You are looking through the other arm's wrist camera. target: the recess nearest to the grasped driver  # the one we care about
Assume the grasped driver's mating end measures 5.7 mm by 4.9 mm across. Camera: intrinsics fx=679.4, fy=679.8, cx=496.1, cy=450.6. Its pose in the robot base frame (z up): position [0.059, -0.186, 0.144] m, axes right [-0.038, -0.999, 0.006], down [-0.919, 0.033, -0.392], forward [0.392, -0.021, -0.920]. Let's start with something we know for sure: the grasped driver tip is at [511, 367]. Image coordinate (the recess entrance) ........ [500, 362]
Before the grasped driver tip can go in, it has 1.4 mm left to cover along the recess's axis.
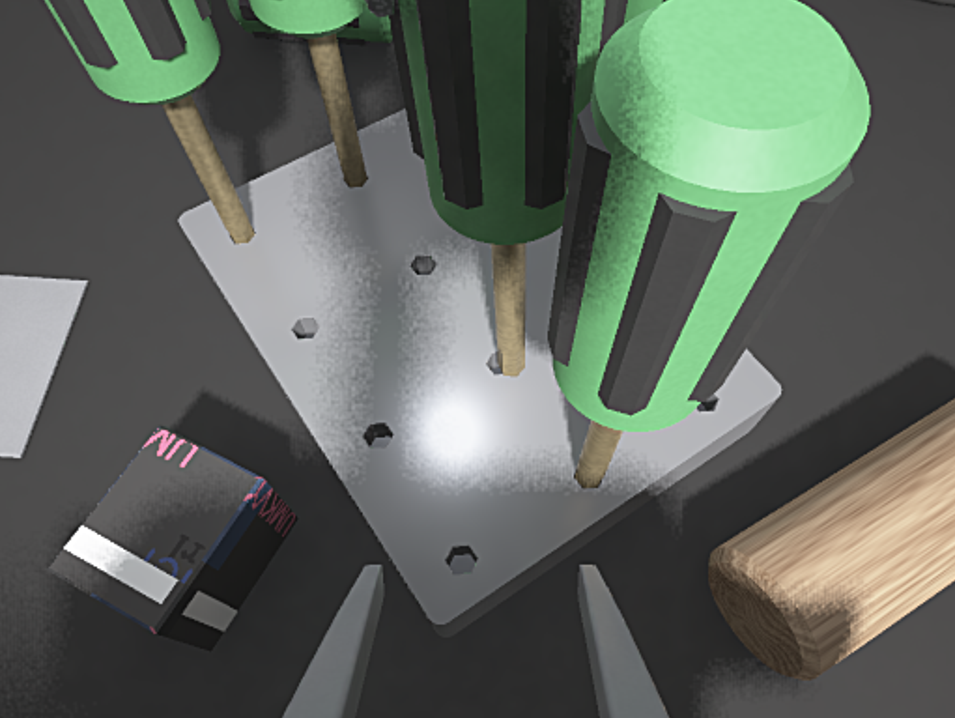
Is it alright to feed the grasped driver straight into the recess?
Not yet. Swing the grasped driver's top 2.3° to the right, pivoting on its tip. Turn it 13.5° anticlockwise, as seen from its top. Shift the grasped driver 2.4 mm to the left and 1.8 mm away from the viewer. Then slide it straight in.
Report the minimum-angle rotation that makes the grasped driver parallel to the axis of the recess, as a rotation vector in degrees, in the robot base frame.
[2, 0, 0]
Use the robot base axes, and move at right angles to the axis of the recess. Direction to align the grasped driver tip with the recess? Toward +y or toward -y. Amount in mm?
2.3 mm +y
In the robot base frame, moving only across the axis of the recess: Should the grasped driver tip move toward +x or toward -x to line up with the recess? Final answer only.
+x
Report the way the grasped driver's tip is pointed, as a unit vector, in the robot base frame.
[0.00, -0.04, -1.00]
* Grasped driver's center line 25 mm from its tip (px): [509, 295]
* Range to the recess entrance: 14.7 cm
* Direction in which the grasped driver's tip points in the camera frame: [0.03, 0.39, 0.92]
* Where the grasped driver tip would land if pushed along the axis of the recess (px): [511, 370]
